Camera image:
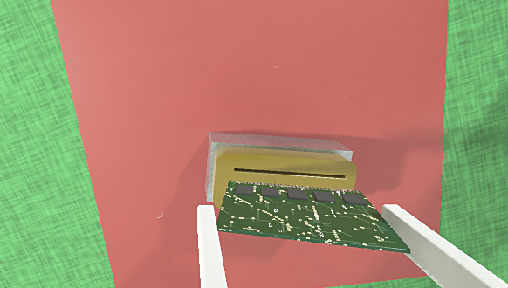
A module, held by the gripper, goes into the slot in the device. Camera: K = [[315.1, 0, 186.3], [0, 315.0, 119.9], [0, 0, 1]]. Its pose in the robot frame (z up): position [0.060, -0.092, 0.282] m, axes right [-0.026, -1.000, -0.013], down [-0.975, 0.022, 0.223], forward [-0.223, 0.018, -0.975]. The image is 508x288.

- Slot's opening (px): [290, 173]
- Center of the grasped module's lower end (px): [291, 186]
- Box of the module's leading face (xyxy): [231, 180, 357, 193]
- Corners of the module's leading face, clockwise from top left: [231, 180], [357, 190], [356, 193], [231, 182]
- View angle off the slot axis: 28°
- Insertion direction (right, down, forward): [0.01, -0.22, 0.97]
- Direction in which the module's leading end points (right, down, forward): [0.23, -0.14, 0.96]
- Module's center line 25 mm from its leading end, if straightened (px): [306, 207]
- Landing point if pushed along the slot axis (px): [281, 171]
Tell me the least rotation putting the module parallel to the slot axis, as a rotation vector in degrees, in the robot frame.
[12, -5, 0]
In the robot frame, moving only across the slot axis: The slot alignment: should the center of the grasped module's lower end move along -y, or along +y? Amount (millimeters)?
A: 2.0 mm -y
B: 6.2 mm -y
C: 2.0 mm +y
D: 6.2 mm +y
B
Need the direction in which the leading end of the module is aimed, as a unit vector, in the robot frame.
[-0.08, -0.21, -0.97]
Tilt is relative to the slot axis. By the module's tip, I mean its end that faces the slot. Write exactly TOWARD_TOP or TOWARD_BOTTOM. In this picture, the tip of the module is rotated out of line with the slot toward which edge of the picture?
TOWARD_BOTTOM
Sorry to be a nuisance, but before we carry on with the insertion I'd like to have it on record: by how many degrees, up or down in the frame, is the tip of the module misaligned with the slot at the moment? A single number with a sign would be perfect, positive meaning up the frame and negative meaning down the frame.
-4°
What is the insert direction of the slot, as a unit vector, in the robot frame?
[0.00, 0.00, -1.00]
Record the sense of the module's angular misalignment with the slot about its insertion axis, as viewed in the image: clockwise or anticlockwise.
anticlockwise
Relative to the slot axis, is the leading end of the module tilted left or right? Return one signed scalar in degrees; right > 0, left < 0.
12
